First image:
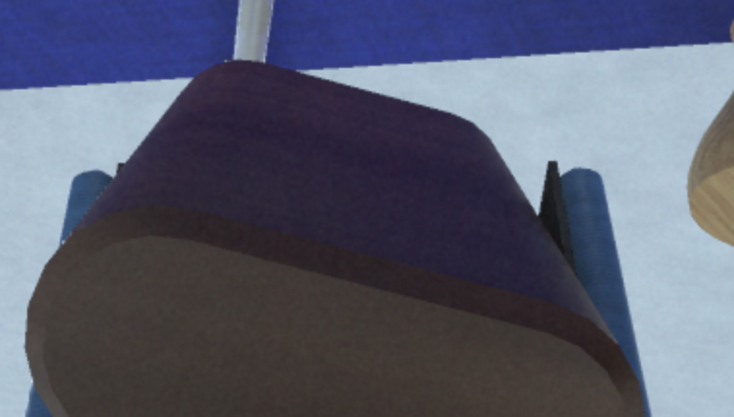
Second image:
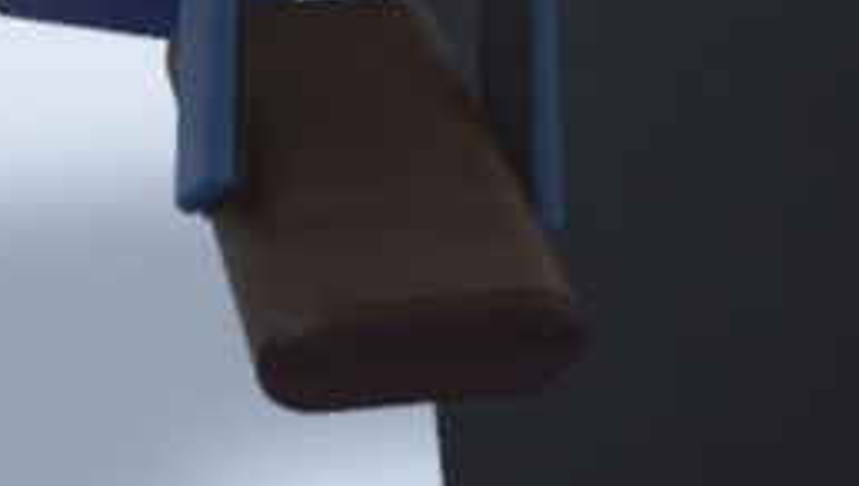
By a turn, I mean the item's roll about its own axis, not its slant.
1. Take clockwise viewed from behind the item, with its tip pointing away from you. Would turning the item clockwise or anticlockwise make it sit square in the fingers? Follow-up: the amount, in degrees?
Anticlockwise, 15°
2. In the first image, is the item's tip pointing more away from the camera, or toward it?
Away
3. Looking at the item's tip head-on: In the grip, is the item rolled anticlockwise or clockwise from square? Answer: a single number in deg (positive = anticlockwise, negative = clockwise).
15
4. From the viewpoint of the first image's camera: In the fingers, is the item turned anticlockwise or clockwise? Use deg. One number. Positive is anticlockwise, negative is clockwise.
-15
